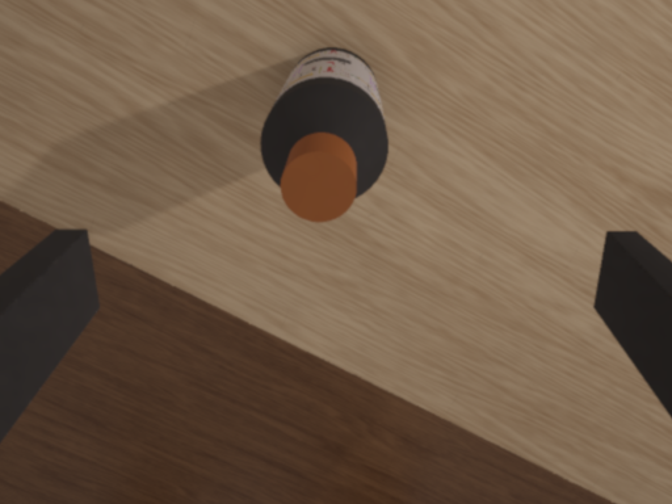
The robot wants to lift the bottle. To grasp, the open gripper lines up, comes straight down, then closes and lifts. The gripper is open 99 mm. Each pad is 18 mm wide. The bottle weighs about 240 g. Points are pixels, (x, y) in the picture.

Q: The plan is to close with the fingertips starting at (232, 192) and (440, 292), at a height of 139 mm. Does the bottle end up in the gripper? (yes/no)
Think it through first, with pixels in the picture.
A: Way in: clear.
Between the pads: nothing. They close 3 mm to the side of it.
Answer: no
